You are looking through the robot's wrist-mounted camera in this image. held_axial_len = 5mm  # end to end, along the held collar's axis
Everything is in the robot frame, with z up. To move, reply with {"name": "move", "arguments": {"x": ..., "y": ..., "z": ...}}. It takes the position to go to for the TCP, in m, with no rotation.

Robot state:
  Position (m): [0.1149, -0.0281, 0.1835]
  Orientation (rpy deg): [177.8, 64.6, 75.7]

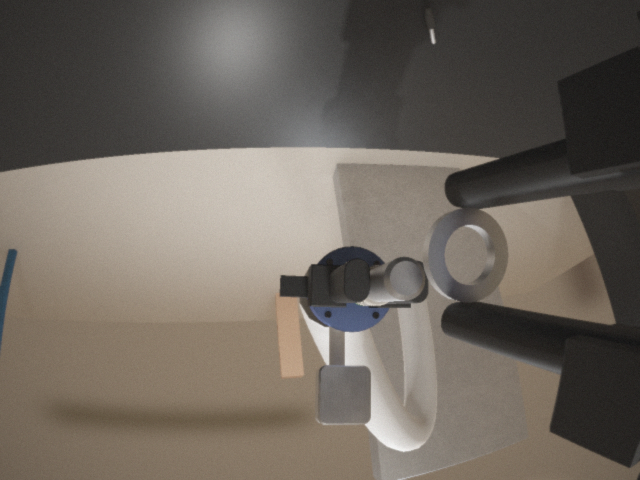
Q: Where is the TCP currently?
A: [0.1149, -0.0281, 0.1835]
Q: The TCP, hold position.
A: {"name": "move", "arguments": {"x": 0.1149, "y": -0.0281, "z": 0.1835}}
